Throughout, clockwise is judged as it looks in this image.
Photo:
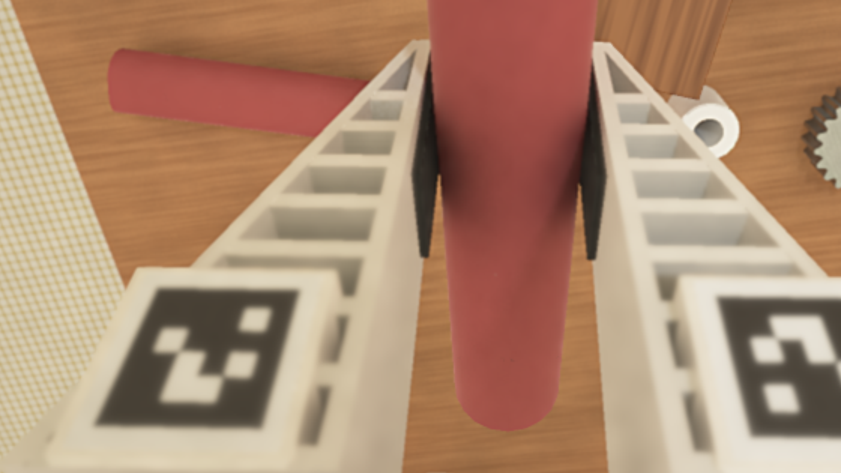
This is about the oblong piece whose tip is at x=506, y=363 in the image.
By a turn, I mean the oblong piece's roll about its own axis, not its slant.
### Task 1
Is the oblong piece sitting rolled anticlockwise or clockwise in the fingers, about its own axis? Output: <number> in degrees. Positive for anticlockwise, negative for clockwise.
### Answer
2

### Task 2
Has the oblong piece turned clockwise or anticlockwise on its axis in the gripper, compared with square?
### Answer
anticlockwise

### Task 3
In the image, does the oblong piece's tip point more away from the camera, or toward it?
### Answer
away
